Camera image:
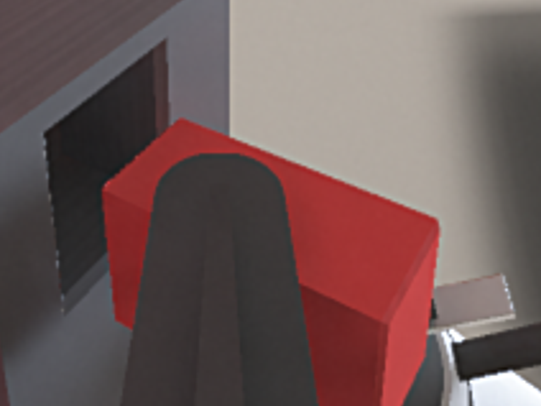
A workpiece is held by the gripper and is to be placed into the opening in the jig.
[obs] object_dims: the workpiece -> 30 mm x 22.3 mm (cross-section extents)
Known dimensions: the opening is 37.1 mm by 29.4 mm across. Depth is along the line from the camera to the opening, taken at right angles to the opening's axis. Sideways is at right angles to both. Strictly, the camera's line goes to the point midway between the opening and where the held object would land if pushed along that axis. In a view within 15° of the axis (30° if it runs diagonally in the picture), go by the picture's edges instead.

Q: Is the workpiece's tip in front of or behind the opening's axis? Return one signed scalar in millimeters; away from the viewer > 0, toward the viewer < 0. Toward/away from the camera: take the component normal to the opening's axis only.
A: +5

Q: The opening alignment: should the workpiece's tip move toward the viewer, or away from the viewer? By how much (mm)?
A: 5 mm toward

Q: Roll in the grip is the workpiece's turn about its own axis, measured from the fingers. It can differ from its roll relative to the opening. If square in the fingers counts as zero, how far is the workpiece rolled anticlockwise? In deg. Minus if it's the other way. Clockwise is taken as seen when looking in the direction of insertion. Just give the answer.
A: 0

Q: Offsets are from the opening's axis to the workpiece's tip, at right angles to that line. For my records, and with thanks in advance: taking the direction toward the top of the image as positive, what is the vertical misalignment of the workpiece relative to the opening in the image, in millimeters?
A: -4 mm

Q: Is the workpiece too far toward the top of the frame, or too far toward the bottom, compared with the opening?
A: Too far toward the bottom

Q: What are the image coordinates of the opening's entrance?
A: (116, 173)

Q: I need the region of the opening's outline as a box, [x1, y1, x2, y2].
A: [52, 50, 166, 302]

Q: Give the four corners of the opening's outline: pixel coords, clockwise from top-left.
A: (52, 136), (161, 50), (166, 202), (70, 302)

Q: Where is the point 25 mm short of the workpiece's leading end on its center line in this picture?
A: (263, 272)

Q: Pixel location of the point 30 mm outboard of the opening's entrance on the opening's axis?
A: (259, 240)

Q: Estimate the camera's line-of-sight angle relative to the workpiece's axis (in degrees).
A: 62

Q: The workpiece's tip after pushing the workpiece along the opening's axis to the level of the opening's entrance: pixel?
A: (117, 202)

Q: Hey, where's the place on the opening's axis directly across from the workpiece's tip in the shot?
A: (143, 186)
